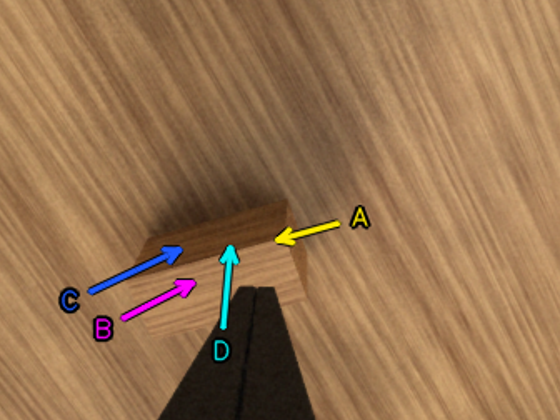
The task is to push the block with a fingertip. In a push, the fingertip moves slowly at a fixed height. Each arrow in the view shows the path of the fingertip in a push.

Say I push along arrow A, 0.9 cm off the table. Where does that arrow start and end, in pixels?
From [337, 223] to [278, 239]

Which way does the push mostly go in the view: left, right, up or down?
left

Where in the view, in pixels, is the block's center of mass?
[222, 267]

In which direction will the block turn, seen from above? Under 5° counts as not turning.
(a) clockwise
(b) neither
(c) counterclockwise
b
